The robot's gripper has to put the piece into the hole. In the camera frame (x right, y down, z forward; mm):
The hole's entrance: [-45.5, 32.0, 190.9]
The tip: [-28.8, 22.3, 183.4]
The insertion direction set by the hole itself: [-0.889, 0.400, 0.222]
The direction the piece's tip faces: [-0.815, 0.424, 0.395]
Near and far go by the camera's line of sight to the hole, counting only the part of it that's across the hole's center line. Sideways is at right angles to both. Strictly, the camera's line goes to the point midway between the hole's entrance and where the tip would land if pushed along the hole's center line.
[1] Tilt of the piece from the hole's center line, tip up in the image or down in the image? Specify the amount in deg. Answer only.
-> Down, 2°
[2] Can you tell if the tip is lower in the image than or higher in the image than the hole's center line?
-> Higher
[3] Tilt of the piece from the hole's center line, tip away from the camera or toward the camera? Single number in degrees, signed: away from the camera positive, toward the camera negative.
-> 11
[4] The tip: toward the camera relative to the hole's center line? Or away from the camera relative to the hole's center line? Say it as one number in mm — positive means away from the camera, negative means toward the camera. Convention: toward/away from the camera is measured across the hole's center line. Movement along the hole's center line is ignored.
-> -3.1
